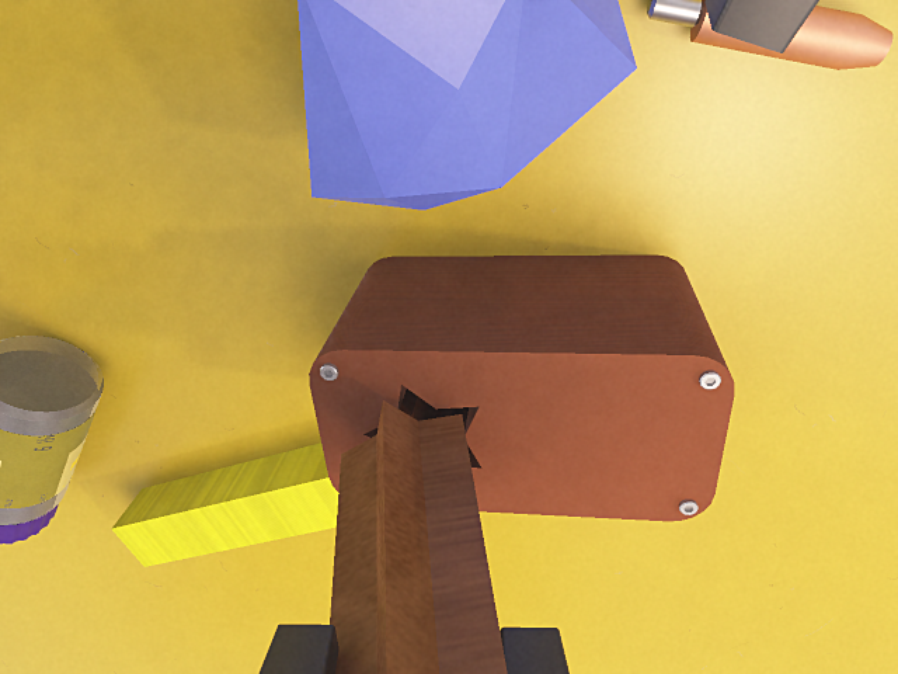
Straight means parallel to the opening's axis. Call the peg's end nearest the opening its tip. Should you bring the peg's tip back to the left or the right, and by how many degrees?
The right, 13.1°
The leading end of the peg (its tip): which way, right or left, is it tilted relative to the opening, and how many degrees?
Left, 13.1°
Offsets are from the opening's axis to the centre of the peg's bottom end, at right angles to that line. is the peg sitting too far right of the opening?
no
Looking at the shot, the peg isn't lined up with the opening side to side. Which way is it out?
Left
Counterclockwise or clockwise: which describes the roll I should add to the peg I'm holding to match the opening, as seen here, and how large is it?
Counterclockwise, 2.5°.
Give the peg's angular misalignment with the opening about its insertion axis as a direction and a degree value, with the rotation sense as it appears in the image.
clockwise 2.5 deg
